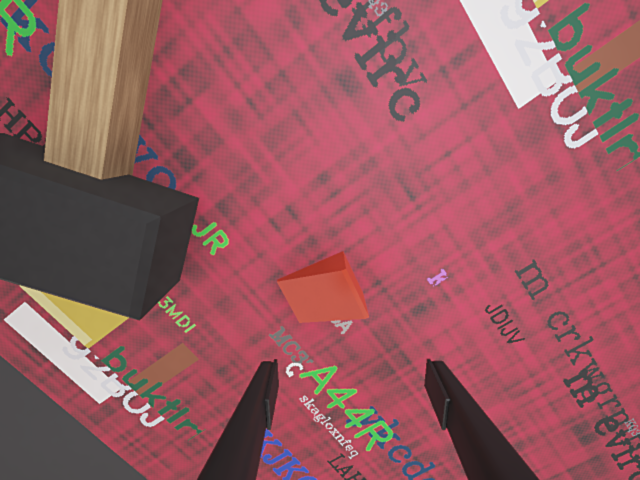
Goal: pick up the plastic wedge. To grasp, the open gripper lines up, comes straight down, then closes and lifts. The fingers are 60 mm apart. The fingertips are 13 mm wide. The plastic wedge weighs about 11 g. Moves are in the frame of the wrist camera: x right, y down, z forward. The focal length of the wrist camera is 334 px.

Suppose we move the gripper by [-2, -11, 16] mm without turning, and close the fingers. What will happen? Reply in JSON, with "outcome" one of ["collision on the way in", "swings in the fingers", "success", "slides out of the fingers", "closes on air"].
{"outcome": "closes on air"}
